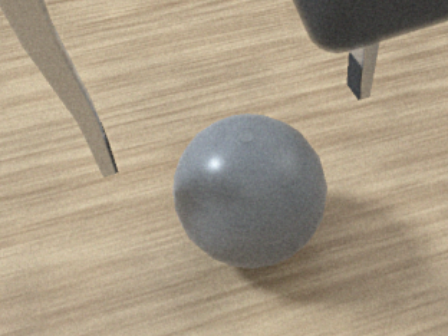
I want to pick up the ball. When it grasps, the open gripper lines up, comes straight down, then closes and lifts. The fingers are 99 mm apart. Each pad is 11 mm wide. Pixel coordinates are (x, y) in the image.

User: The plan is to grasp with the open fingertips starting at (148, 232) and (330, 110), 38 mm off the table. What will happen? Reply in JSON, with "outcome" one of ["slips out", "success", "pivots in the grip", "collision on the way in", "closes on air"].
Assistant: {"outcome": "success"}
